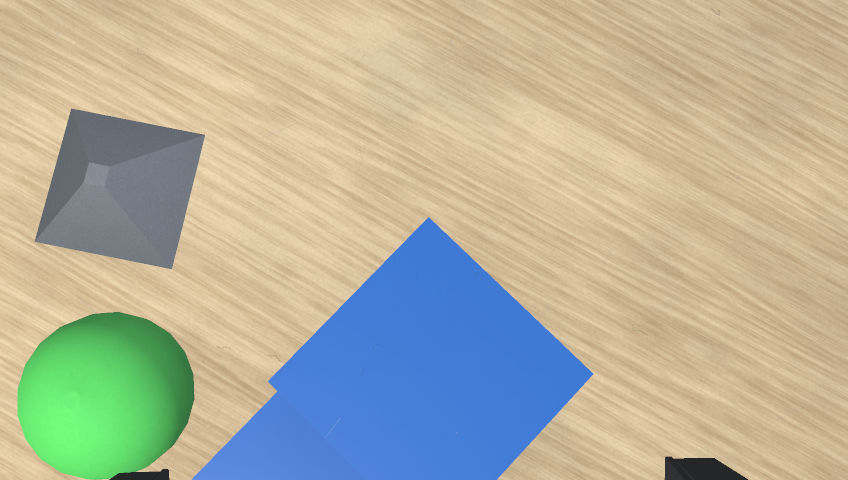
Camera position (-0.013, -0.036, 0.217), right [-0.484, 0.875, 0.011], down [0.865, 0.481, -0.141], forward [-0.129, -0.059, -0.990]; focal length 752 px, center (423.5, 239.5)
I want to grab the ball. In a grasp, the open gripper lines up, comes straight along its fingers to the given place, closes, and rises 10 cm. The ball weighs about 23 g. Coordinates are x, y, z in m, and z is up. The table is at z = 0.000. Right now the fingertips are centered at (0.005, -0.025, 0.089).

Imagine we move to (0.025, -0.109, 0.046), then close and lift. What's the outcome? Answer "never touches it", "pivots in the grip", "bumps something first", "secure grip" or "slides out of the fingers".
never touches it
